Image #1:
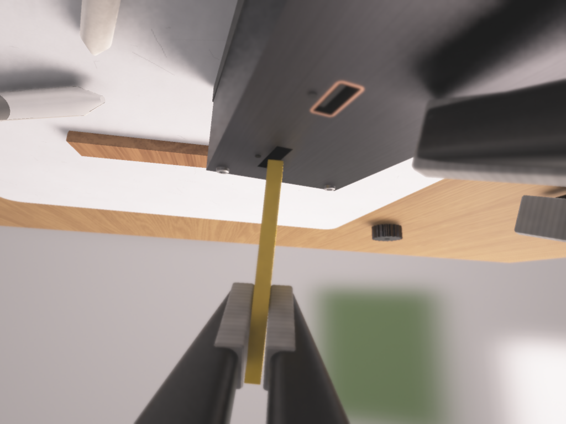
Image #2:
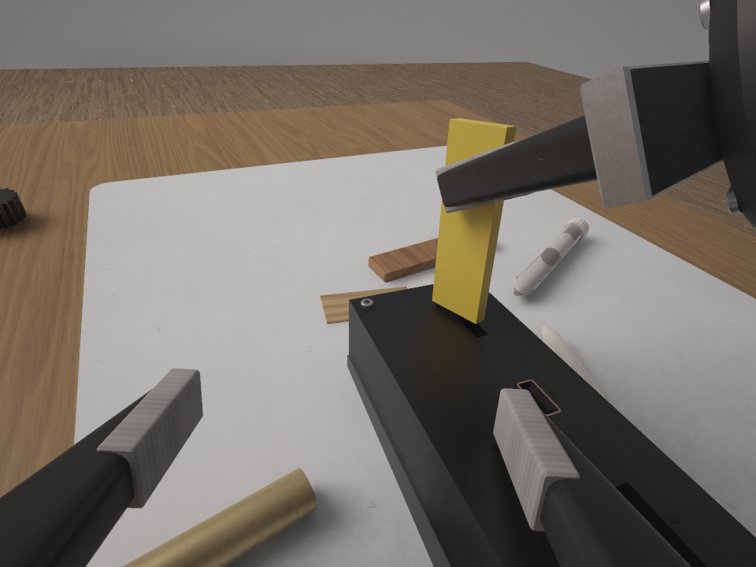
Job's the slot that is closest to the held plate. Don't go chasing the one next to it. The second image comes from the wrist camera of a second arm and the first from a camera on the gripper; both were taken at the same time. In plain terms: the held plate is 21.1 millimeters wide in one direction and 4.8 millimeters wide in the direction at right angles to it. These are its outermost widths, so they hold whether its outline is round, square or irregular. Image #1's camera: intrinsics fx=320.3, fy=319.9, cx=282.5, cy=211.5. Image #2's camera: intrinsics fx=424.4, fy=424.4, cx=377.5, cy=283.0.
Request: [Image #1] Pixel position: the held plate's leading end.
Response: [275, 168]

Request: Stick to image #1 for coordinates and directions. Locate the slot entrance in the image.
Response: [273, 158]

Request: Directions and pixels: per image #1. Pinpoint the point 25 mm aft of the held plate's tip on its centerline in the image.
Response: [268, 241]

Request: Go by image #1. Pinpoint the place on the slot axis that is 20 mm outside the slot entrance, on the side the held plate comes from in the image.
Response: [269, 217]

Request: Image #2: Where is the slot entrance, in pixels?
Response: [466, 318]

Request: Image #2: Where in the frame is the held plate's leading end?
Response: [457, 310]

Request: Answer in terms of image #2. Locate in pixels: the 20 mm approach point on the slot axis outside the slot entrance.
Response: [474, 272]

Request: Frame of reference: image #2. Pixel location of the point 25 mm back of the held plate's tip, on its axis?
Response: [465, 248]

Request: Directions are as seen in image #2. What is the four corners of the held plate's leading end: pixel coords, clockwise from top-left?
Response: [432, 301], [440, 297], [484, 320], [475, 324]

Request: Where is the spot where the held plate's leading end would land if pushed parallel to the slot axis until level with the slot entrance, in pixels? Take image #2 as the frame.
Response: [456, 314]

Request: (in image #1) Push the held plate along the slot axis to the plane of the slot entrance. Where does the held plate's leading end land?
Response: [276, 162]

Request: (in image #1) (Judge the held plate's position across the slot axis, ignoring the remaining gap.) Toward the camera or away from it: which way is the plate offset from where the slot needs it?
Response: Away

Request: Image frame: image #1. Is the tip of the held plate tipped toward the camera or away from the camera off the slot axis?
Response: toward

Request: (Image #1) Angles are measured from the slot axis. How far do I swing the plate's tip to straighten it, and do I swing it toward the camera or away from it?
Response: 4°, away from the camera

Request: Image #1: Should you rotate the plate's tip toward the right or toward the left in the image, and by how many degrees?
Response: Toward the left, 2°

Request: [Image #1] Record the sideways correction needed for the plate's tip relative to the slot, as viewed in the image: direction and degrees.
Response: Left, 2°

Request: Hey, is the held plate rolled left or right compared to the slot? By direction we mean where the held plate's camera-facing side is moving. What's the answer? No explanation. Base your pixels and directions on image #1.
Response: left
